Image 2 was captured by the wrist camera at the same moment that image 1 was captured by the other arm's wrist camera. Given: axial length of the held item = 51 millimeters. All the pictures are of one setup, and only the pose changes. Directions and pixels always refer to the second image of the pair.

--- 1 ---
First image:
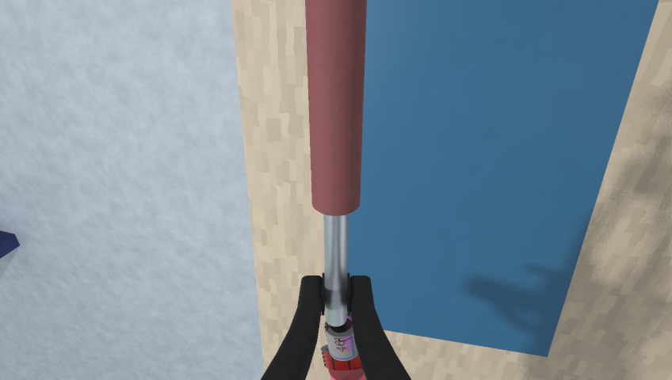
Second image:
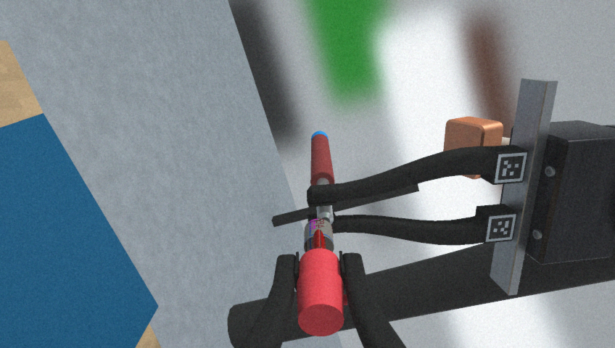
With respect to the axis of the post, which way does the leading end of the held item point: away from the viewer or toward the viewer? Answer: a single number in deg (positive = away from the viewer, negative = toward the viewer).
-7
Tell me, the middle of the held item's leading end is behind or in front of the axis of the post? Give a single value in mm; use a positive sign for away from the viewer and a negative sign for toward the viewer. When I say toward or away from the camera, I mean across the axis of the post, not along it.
1.8

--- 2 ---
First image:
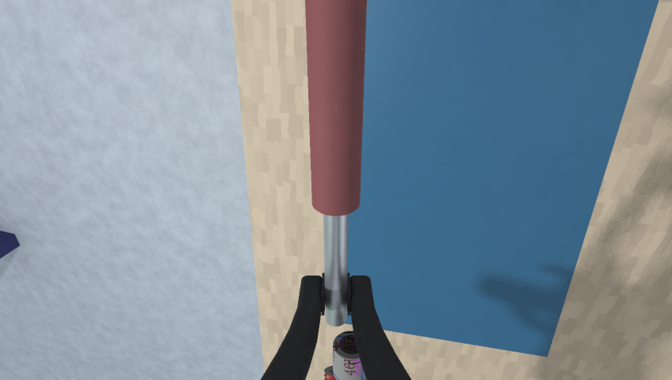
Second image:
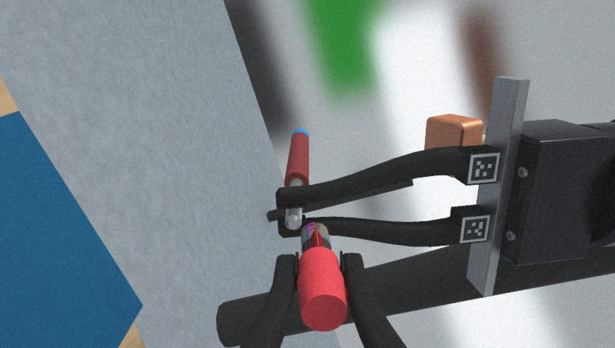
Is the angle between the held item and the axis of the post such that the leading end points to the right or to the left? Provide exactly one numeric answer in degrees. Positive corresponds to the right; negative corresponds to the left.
-3
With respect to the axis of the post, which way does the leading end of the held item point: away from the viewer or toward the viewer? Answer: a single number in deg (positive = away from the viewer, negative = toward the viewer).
0
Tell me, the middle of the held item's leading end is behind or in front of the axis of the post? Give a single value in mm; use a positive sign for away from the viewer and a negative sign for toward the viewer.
4.7
